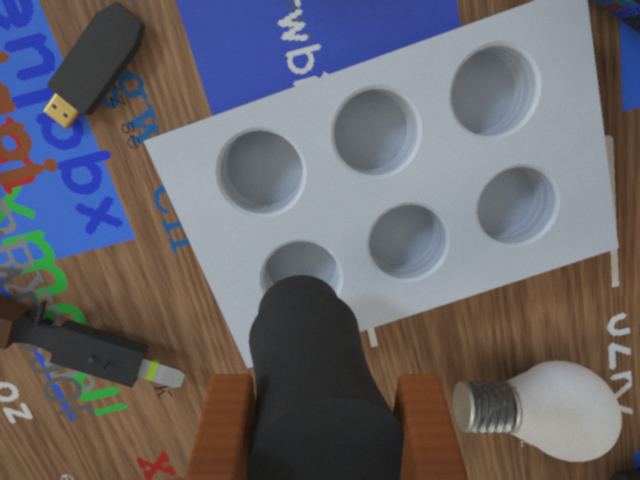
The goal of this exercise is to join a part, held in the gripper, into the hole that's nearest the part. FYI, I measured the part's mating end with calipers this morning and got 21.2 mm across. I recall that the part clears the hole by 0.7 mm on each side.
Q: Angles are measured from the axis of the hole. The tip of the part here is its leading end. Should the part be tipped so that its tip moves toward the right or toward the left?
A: Its tip should move toward the right.
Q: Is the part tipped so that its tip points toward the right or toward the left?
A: Its tip points toward the left.
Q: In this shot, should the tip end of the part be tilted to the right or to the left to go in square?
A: It should be tilted to the right.
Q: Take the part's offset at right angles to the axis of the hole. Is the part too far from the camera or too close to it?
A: Too far from the camera, by 2.1 mm.
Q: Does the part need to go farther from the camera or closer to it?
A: Closer to the camera, by 2.1 mm.
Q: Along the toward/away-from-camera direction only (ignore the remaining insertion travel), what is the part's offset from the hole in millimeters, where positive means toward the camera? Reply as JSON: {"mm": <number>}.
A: {"mm": -2.1}
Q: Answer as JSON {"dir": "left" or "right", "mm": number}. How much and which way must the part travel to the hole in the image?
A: {"dir": "right", "mm": 0.8}
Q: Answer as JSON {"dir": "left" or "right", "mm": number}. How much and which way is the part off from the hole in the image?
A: {"dir": "left", "mm": 0.8}
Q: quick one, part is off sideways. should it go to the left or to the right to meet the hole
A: to the right
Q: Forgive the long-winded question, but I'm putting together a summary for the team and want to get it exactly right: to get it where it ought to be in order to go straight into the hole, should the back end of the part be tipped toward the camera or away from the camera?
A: Toward
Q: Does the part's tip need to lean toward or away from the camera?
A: It needs to lean away from the camera.
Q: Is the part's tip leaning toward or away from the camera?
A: It's leaning toward the camera.
